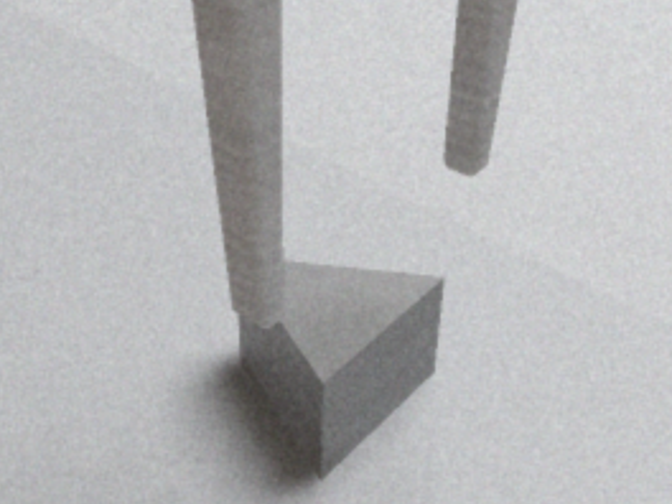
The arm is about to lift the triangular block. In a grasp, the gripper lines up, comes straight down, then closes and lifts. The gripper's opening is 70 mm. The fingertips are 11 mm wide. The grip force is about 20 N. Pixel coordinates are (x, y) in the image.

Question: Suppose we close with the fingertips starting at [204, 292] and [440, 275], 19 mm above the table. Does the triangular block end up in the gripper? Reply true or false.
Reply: false
